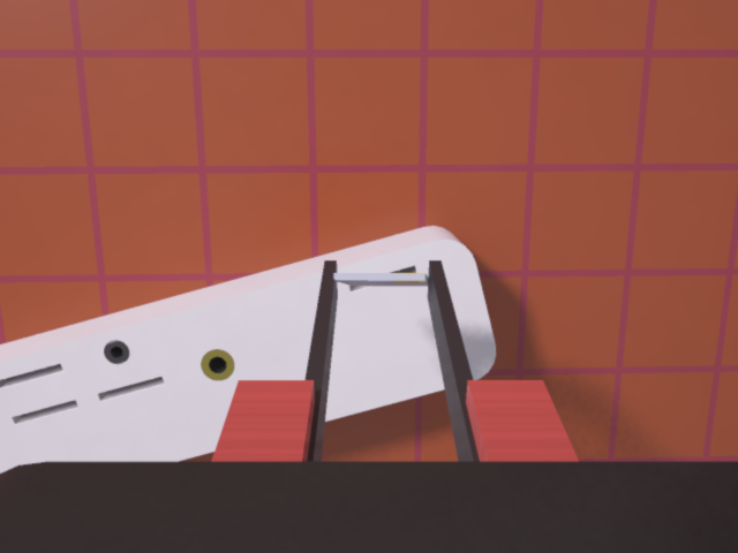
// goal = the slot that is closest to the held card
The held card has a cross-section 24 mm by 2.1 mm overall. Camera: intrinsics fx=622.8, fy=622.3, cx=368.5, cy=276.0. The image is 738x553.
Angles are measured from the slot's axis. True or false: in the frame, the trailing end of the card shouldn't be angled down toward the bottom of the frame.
False
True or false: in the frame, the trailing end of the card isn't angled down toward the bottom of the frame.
True
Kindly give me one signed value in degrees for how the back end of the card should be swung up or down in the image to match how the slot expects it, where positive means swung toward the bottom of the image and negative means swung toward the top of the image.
+16°
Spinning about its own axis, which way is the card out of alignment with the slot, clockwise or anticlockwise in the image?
It's out clockwise.
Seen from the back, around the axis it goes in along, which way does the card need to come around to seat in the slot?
Counterclockwise
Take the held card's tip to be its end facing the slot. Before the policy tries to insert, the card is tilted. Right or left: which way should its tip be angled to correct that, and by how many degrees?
Left, 9 degrees
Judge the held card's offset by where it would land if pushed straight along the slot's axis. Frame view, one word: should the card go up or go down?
down
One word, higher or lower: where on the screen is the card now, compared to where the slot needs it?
higher
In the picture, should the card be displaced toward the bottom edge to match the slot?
Yes
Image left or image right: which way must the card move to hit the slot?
Image left
